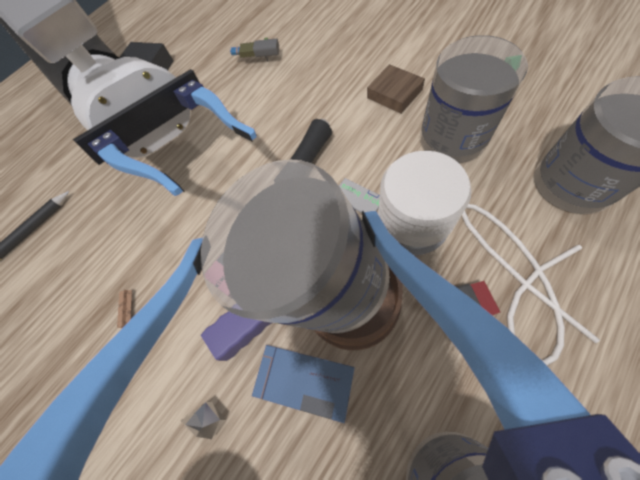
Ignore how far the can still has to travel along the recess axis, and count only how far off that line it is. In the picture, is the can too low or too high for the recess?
It's too low in the picture.
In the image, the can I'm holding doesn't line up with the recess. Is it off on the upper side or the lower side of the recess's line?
lower
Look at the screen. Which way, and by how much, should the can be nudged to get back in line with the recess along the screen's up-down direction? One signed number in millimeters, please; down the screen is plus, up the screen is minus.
-1.0 mm
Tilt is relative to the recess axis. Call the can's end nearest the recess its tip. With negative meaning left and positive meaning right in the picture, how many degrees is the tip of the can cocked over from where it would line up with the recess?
14°
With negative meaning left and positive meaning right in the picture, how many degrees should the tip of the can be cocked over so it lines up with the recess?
-14°
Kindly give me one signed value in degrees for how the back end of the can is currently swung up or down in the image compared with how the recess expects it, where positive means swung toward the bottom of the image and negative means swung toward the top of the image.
+3°
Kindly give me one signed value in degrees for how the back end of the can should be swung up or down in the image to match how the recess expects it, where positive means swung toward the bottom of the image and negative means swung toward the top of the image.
-3°
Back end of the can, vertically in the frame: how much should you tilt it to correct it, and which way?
3°, up
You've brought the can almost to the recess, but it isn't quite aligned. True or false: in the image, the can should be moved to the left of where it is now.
False
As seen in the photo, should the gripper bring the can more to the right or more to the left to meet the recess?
It should bring it more to the right.
